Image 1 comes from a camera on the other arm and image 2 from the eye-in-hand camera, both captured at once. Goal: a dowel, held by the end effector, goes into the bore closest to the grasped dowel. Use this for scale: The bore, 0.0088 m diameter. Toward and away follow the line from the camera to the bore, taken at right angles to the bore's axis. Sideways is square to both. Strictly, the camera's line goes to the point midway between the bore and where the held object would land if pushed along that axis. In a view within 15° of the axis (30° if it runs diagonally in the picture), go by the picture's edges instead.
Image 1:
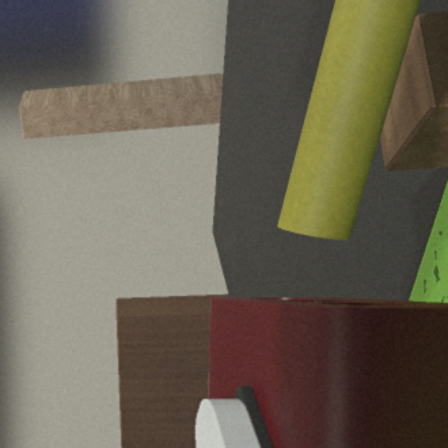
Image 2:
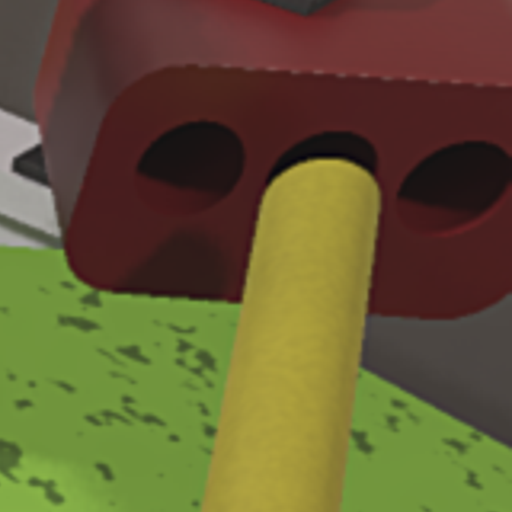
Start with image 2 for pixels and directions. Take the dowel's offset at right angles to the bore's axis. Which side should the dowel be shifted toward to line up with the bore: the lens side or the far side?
the far side
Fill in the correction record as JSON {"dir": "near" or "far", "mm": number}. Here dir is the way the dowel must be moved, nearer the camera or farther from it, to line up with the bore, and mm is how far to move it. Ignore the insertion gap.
{"dir": "far", "mm": 3.4}
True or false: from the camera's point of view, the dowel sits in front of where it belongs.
True
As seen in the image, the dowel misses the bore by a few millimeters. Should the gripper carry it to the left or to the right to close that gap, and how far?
To the right, 0.8 mm
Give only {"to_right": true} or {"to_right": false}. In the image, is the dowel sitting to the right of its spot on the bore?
{"to_right": false}
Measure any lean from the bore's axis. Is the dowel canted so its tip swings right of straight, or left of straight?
Right
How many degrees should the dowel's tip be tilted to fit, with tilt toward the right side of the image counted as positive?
-16°
